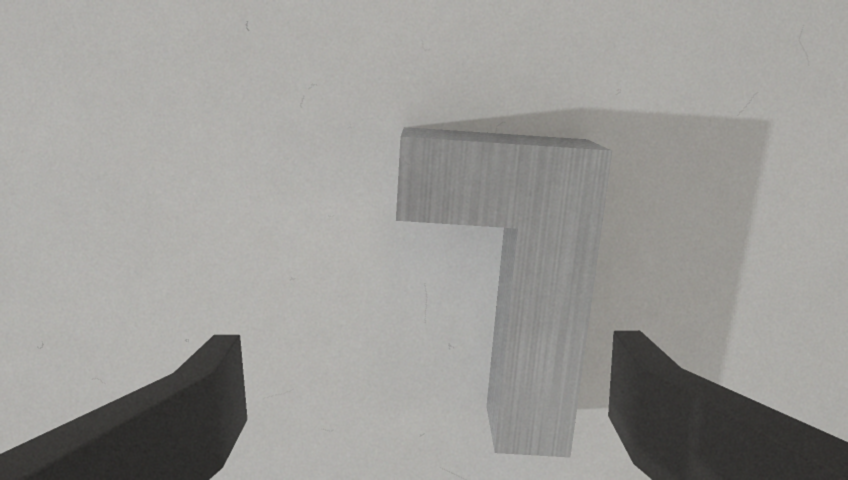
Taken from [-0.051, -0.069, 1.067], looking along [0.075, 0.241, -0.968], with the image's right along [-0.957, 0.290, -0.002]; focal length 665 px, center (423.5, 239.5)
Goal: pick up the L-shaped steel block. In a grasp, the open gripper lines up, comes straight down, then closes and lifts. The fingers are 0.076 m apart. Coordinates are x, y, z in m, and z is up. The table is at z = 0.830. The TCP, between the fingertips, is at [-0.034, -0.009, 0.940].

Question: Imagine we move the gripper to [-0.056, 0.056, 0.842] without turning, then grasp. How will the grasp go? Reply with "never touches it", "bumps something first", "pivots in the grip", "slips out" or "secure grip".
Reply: pivots in the grip

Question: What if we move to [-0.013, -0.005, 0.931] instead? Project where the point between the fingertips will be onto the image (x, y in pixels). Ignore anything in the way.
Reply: [342, 397]

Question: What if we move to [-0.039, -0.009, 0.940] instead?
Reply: [453, 369]
